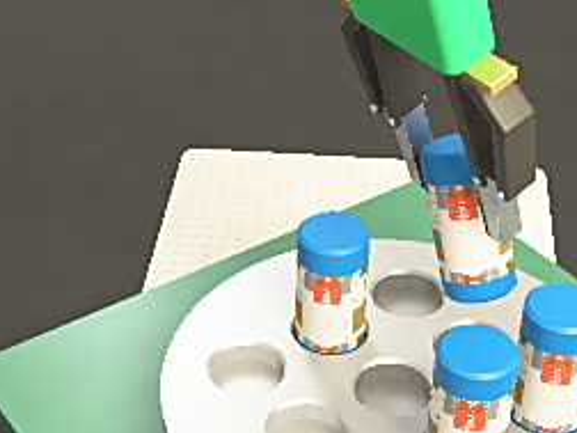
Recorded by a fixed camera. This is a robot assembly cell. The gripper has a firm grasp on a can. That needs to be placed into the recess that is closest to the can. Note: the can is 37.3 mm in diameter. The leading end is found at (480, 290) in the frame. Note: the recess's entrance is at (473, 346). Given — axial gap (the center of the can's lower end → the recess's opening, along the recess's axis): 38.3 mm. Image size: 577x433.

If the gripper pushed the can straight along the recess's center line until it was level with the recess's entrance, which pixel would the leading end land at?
(473, 346)

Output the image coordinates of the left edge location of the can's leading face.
(448, 293)

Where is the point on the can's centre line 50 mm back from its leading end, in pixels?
(465, 198)

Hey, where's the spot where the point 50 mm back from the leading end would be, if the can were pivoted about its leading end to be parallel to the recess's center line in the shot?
(491, 210)

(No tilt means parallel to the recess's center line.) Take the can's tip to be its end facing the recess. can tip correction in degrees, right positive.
-15.3

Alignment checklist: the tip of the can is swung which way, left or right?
right

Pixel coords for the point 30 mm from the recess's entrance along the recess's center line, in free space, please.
(479, 302)

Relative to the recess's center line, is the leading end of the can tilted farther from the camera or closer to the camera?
Closer

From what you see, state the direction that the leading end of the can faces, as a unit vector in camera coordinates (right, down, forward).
[0.22, 0.93, 0.31]
